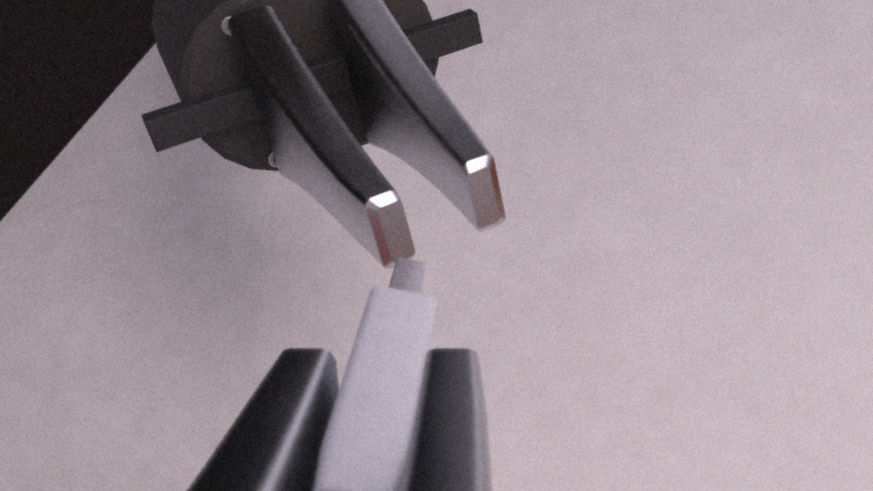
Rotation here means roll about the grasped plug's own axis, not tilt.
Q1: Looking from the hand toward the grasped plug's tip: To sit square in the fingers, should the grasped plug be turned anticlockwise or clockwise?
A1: Anticlockwise

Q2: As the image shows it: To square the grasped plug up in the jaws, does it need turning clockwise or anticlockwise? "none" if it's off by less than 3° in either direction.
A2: Anticlockwise
